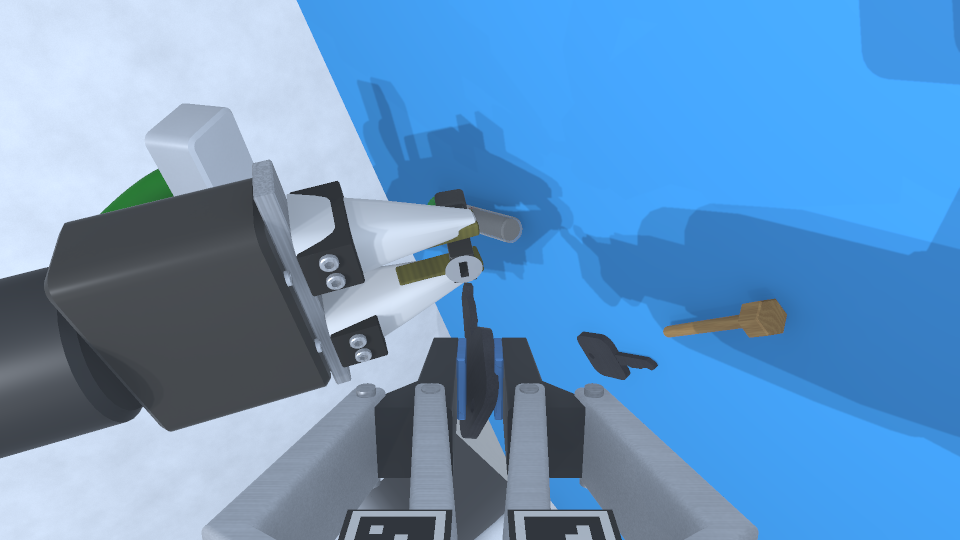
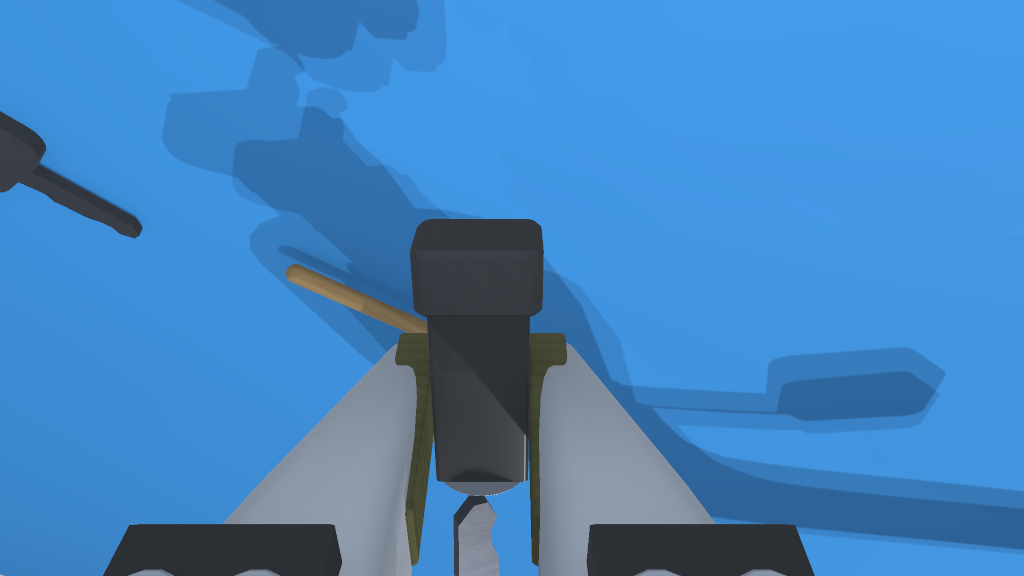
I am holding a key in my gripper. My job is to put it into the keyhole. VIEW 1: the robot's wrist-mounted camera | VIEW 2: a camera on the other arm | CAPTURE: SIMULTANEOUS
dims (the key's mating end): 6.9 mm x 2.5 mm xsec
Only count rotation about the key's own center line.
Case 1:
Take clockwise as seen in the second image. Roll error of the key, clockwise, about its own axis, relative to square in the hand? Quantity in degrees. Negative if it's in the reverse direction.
-17

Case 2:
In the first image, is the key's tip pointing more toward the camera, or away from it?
away

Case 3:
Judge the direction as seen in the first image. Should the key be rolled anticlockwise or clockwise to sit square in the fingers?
anticlockwise

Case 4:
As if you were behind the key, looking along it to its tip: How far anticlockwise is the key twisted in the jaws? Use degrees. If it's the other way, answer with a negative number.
-17
